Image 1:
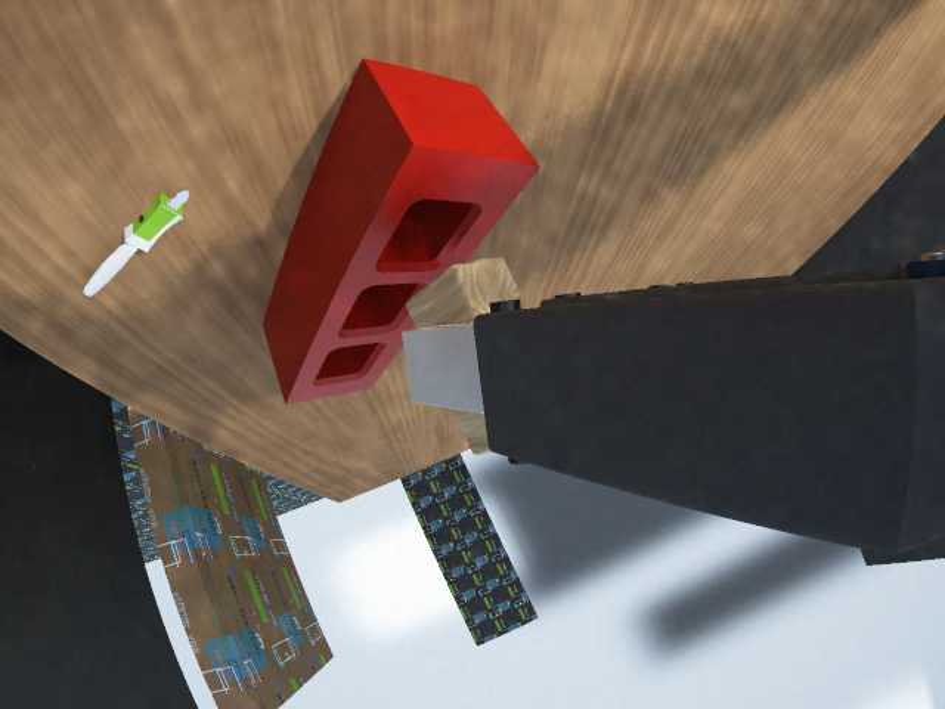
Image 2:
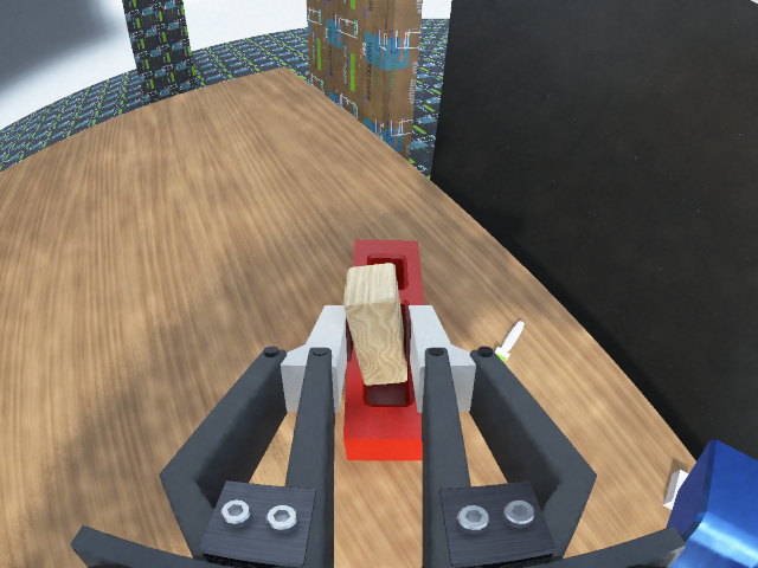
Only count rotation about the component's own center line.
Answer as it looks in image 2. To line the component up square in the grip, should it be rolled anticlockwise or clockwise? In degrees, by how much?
1 degree anticlockwise
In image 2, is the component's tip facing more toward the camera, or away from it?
Away
